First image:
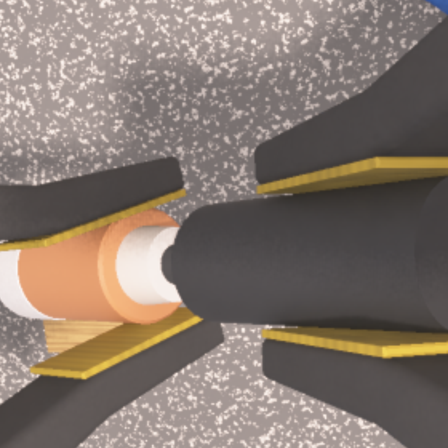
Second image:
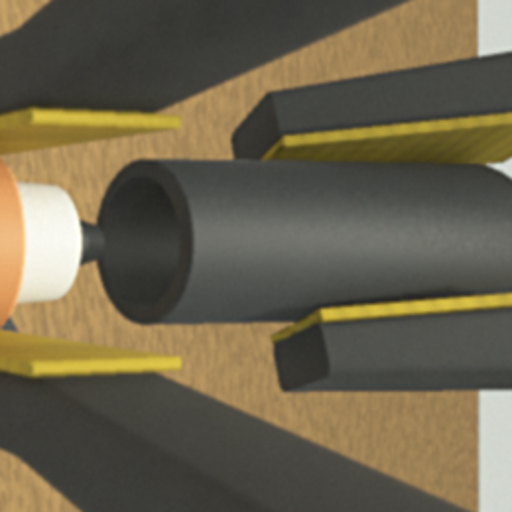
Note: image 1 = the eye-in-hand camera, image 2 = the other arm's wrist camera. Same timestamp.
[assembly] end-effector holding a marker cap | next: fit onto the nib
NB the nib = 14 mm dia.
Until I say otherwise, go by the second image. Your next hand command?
It's lined up and straight, so slide it straight on.
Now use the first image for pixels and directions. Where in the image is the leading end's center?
(216, 263)
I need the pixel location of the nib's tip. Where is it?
(197, 263)
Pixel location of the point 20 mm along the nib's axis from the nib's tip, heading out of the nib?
(286, 260)
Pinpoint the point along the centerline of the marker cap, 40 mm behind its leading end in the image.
(436, 255)
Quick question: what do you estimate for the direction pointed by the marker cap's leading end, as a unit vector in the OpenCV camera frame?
[-0.58, 0.03, 0.82]
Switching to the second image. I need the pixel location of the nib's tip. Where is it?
(93, 242)
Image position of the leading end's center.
(138, 241)
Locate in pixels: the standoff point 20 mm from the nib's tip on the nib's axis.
(252, 242)
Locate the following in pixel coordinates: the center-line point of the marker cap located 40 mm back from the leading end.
(440, 241)
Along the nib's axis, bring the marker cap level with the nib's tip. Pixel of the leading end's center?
(95, 241)
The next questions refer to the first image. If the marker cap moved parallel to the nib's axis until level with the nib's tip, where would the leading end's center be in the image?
(195, 263)
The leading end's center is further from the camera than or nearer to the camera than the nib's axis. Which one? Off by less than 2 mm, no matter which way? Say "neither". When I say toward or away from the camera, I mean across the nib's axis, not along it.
neither
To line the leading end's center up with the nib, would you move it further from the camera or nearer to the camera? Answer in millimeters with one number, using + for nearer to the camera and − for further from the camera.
-0.4
